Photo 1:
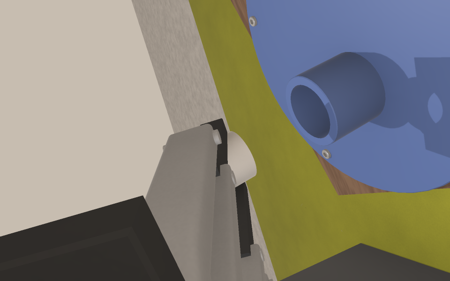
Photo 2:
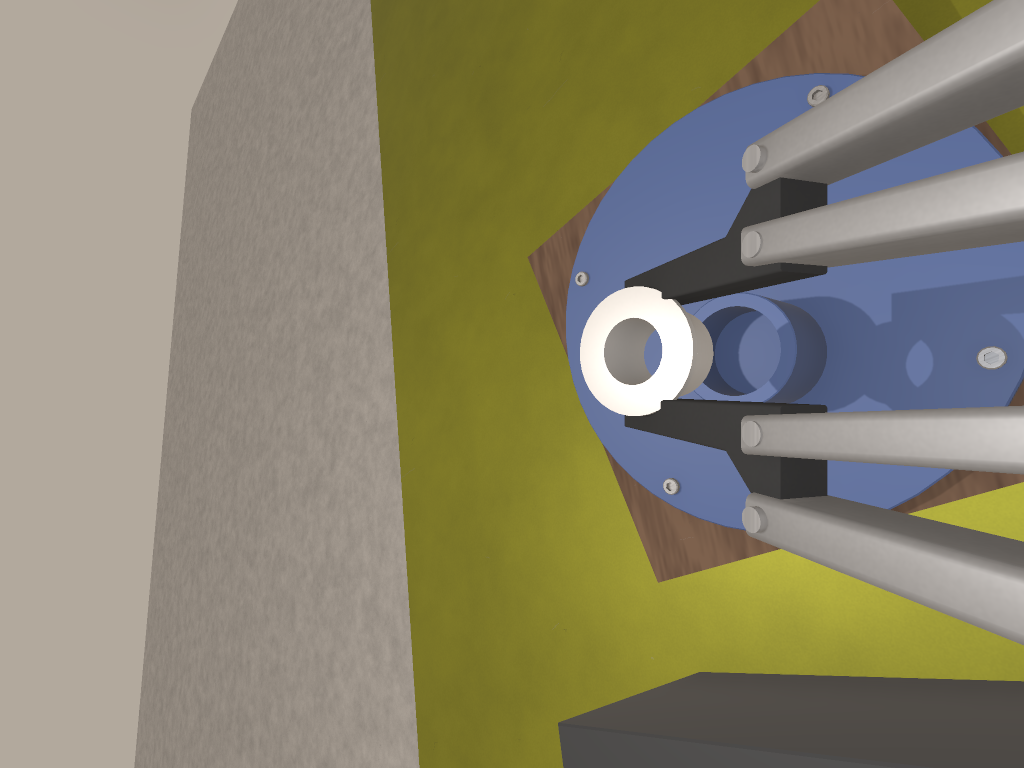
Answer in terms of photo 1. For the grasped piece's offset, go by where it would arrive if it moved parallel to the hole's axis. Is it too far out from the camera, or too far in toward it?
Too far out from the camera, 0.9 mm.

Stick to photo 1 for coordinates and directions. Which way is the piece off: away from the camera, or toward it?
away

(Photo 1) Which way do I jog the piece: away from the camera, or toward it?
toward

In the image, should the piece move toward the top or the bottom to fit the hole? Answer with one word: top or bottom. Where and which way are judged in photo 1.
top

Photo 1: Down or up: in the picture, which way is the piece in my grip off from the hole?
down

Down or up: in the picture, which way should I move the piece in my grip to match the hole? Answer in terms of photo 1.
up
